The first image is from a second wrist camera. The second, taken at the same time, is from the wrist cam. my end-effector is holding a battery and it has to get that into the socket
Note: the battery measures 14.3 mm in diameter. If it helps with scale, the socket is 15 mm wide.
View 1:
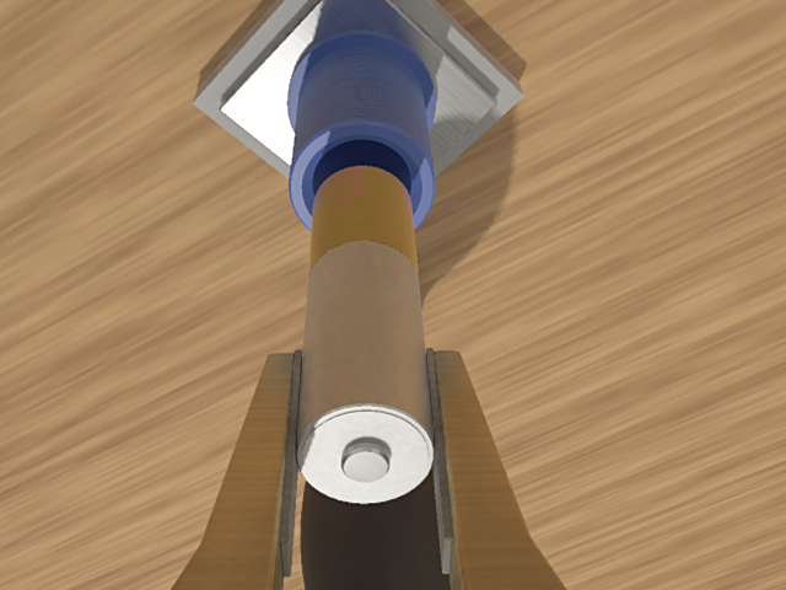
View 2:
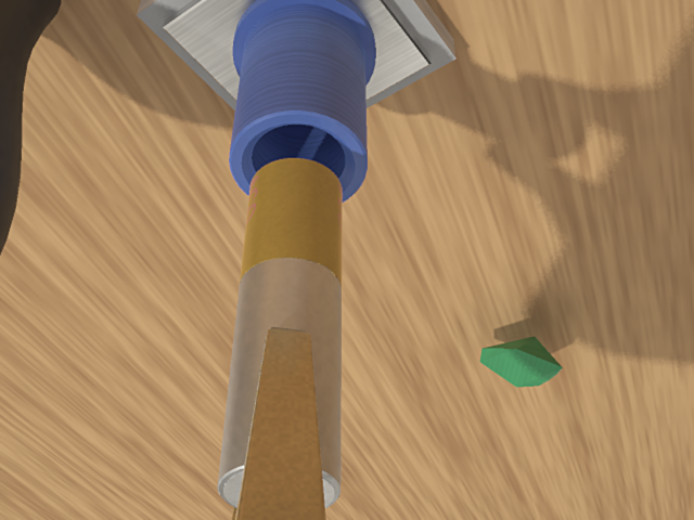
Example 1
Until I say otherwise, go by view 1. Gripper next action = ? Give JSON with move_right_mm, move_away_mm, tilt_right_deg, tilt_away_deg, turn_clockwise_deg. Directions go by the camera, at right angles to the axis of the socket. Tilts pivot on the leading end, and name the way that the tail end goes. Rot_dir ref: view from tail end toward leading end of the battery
{"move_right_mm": 0.0, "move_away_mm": -0.1, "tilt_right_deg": 0, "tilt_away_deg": 0, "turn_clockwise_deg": 0}
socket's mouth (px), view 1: (362, 189)
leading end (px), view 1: (362, 208)
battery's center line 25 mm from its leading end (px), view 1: (363, 311)
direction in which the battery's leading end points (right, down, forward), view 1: [-0.03, -0.58, 0.81]
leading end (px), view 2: (296, 190)
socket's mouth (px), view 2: (298, 166)
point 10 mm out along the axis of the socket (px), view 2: (295, 212)
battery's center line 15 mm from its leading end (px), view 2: (292, 264)
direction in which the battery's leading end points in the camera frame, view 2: [0.00, -0.76, 0.65]
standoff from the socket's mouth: 5.4 mm
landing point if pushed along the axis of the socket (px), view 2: (297, 166)
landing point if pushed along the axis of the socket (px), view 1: (362, 190)
